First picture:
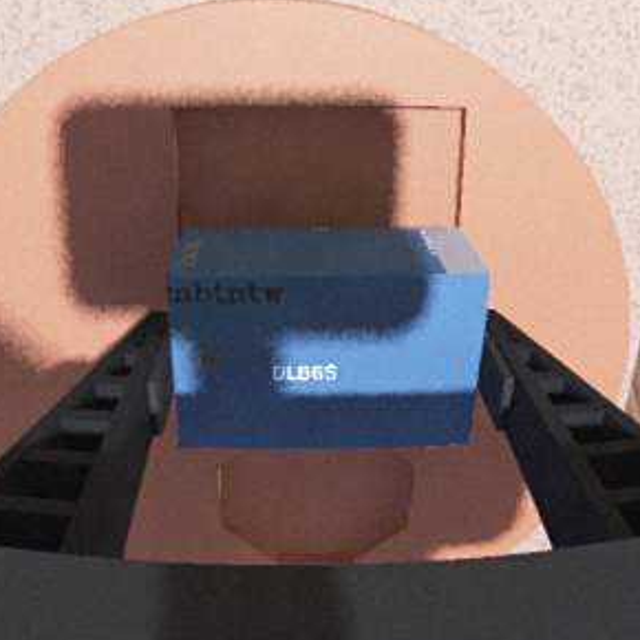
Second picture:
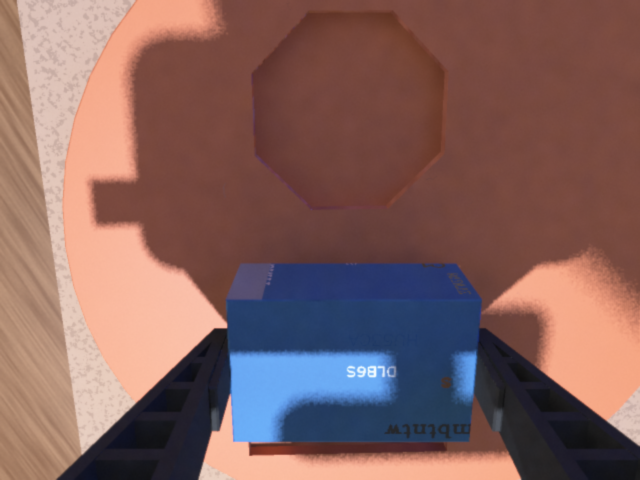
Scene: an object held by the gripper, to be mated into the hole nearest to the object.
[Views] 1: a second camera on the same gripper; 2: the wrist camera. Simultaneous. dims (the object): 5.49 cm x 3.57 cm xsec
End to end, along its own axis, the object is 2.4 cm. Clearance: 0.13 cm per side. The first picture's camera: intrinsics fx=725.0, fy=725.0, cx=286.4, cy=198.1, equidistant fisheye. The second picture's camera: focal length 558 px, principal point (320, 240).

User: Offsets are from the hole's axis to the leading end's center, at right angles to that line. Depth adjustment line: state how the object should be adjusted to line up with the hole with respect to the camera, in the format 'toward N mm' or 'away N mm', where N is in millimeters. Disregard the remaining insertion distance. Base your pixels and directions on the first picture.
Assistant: toward 22 mm
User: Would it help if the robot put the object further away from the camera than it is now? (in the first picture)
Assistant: No
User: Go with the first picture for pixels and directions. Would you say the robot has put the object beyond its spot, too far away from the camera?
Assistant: Yes
